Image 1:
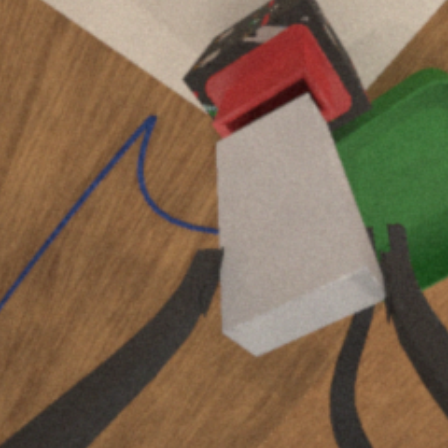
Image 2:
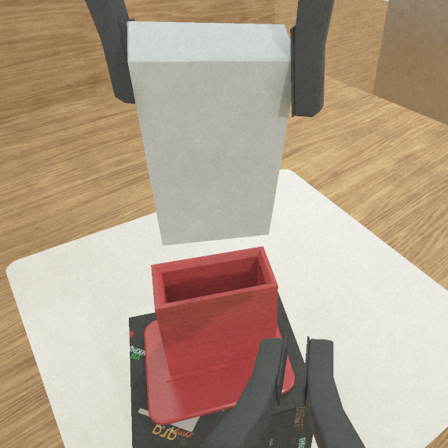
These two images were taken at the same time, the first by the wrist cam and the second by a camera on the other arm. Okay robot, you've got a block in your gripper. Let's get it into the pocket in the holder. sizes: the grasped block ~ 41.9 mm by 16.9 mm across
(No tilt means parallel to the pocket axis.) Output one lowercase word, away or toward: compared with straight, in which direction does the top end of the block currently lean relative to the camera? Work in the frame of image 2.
toward
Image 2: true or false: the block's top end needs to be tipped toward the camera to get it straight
false
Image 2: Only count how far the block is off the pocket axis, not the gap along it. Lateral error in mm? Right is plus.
2 mm
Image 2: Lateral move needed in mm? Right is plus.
-2 mm
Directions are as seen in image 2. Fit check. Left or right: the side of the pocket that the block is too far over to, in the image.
Right
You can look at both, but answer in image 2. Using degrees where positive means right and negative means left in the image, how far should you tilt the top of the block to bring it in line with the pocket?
-2.3°
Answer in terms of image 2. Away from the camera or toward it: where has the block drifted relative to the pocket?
Away from it
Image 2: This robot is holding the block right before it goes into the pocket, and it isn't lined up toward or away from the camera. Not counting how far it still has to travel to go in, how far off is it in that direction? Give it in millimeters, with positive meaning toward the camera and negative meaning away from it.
-4 mm
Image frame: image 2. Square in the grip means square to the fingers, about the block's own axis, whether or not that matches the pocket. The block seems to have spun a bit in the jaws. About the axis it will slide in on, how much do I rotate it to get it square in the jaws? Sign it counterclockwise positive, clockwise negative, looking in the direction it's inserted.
-25.4°
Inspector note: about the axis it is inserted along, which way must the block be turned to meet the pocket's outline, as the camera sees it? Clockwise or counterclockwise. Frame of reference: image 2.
counterclockwise
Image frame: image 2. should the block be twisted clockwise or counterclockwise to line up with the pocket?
counterclockwise
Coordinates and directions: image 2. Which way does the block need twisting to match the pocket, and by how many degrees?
Counterclockwise, 3.2°
